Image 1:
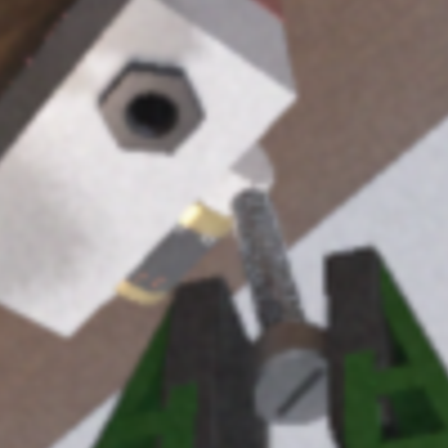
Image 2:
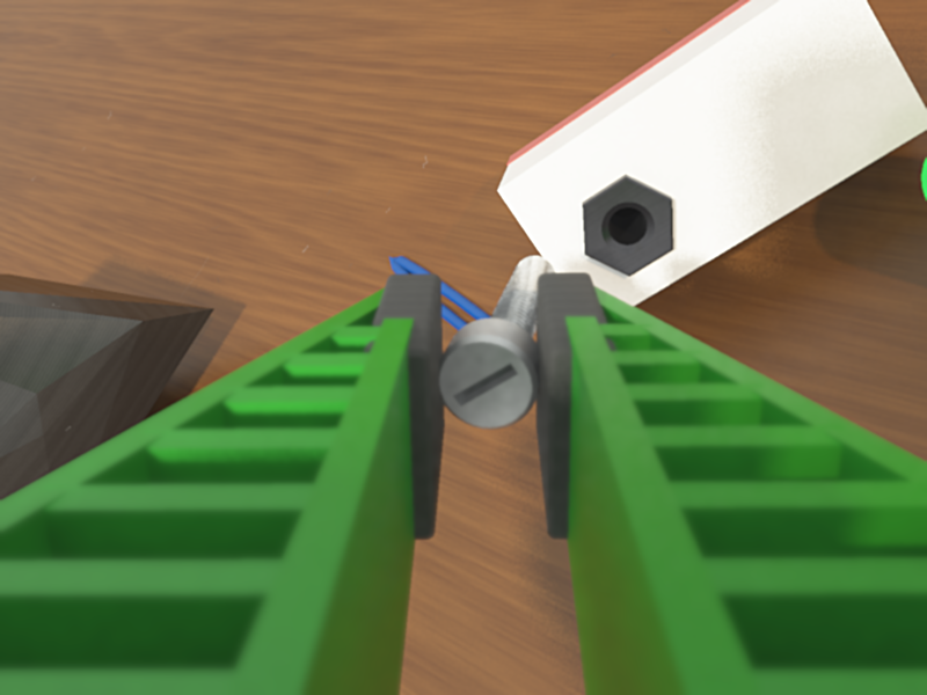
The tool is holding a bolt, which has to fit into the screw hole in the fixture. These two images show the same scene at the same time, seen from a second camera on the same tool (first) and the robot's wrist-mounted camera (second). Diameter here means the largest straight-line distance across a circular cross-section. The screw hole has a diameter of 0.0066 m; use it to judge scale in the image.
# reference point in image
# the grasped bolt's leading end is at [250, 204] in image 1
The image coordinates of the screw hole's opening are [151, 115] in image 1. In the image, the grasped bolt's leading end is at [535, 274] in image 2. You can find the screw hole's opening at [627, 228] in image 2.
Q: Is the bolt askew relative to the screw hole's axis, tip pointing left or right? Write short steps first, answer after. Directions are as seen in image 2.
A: Tip at [535, 274]
30 mm back along its center line: [499, 355]
If it were straight, that would be at [522, 346]
The difference has a component of 23.5 px left
At about 8.63 px/mm, that's 23.5 / 8.63 = 2.7 mm
Its rear end leans asin(2.7 / 30) = 5° that way, so its tip points right
So: Right
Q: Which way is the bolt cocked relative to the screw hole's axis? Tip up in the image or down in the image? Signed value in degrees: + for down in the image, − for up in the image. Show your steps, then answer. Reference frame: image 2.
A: Tip at [535, 274]
30 mm back along its center line: [499, 355]
If it were straight, that would be at [522, 346]
The difference has a component of 10.5 px down in the image
At about 8.1 px/mm, that's 10.5 / 8.1 = 1.3 mm
Its rear end leans asin(1.3 / 30) = 2° that way, so its tip points up in the image
So: -2
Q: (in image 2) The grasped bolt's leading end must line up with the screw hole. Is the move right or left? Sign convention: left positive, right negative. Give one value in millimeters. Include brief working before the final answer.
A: Tip at [535, 274], screw hole at [627, 228]
Gap along the axis ≈ 29.5 mm
Pushed straight in, it lands at [544, 227]
Its miss has a component of 83.1 px left
Scale that way ≈ 5.95 px/mm
Offset = 83.1 / 5.95 = 14.0 mm
So: -14.0
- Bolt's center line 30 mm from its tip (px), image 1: [287, 343]
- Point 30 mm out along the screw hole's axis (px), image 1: [152, 233]
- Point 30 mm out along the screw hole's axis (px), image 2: [635, 277]
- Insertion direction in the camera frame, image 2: [0.12, -0.35, 0.93]
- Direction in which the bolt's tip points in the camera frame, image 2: [0.21, -0.38, 0.90]
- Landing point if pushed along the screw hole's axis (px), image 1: [237, 90]
